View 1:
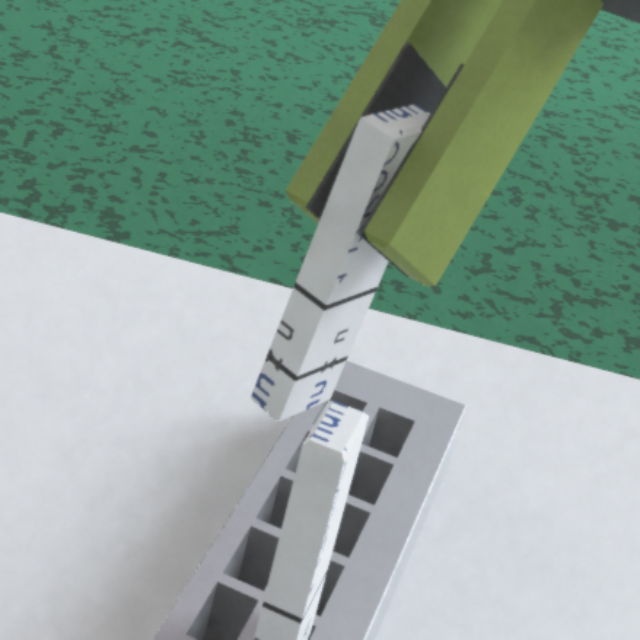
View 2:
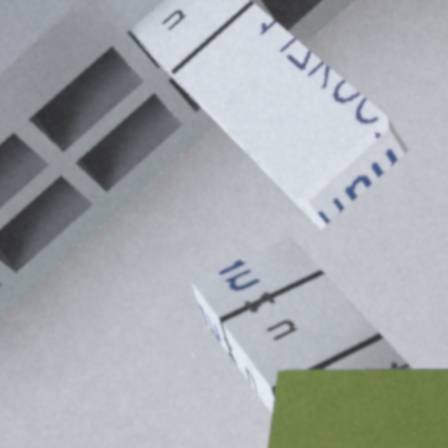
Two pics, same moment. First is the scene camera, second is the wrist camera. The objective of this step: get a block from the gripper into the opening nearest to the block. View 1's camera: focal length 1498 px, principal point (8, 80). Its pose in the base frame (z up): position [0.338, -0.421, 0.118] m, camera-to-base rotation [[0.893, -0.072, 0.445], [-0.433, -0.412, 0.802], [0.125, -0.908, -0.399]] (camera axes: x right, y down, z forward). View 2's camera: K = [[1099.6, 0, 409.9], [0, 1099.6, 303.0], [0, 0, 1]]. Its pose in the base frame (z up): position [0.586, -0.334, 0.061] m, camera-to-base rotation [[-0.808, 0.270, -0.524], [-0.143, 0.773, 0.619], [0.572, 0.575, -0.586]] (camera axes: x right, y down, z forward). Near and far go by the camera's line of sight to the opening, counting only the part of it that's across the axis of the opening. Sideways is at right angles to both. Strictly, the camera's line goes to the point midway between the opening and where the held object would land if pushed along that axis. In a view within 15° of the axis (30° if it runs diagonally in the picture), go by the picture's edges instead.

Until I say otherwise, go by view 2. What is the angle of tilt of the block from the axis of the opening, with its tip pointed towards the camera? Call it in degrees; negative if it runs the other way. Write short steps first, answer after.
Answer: Tip at (245, 275)
20 mm back along its center line: (304, 347)
If it were straight, that would be at (313, 354)
The difference has a component of 10.6 px towards the camera
At about 4.36 px/mm, that's 10.6 / 4.36 = 2.4 mm
Its tail end leans asin(2.4 / 20) = 7° that way, so its tip points away from the camera
Answer: -7

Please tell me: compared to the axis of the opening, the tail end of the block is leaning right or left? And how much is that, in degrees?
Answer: 1° left

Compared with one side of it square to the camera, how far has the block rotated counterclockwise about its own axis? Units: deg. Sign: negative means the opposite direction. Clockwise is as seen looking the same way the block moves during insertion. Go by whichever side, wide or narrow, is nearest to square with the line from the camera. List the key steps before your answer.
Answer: Across its tip, its midline runs from (201, 295) to (287, 255)
Square to the camera, that would run from (206, 305) to (282, 244)
So it's rolled about 18° clockwise
Answer: -18

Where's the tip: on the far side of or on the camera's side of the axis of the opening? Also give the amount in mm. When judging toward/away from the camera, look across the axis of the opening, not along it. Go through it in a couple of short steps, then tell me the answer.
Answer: View 2: tip at (245, 275), opening at (130, 143)
View 1: tip at (289, 401), opening at (257, 557)
Let g be the gap along the axis, d the offset away from view 2's camera, and s the offset to the right in view 2
s ≈ 0.1 mm
In view 2 it looks 25.6 mm out along the axis: 0.62 g + 0.78 d = 25.6
In view 1 it looks -1.2 mm across the axis (right is positive): -0.97 d - 0.23 s = -1.2
Solving: g = 39.8 mm, d = 1.2 mm
Answer: 1.2 mm to the far side

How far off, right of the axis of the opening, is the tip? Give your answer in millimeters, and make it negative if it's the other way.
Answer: 0.1

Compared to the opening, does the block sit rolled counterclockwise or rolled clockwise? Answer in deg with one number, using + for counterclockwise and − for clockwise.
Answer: -22
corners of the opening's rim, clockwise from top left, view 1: (250, 525), (290, 542), (263, 591), (222, 573)
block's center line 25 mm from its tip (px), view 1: (329, 301)
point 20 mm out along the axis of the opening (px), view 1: (275, 481)
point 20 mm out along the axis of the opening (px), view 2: (182, 204)
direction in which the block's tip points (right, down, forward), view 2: [-0.52, -0.52, 0.68]
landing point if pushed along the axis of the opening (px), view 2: (134, 147)
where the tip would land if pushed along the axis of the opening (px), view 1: (251, 555)
